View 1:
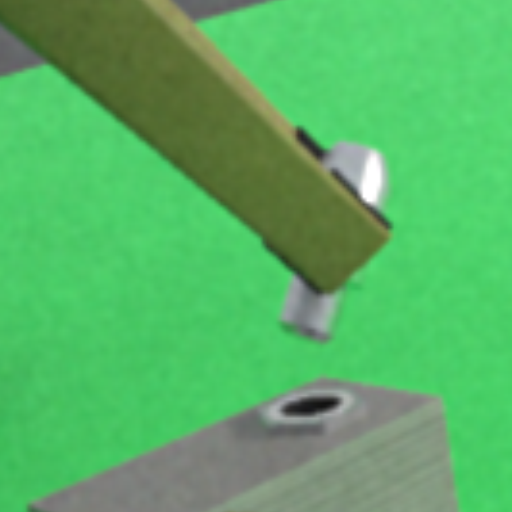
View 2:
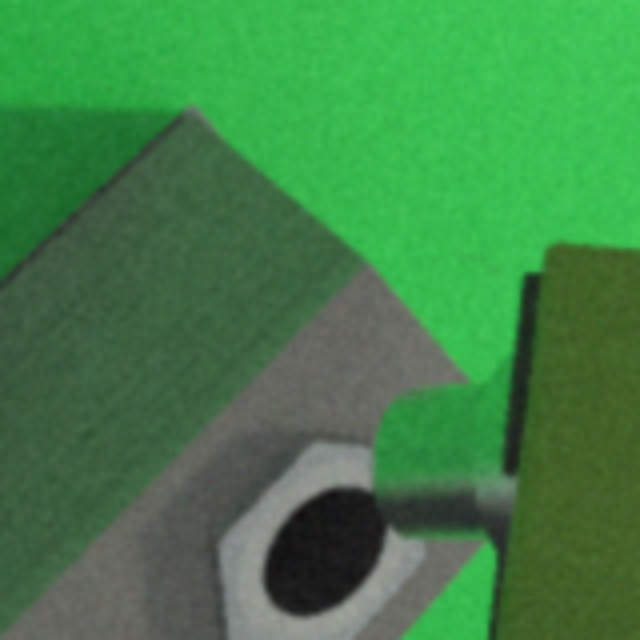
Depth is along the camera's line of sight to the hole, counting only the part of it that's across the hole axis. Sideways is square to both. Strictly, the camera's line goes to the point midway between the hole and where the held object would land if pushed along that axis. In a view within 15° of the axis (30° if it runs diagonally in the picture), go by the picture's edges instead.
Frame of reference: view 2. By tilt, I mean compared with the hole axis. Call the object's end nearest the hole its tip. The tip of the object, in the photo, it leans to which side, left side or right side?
left

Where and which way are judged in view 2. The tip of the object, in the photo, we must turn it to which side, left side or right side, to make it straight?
right

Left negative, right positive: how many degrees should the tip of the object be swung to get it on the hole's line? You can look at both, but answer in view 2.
33.9°

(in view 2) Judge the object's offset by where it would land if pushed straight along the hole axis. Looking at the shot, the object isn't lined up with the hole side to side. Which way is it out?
Right

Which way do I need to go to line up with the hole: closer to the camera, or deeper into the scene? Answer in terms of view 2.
Deeper into the scene.
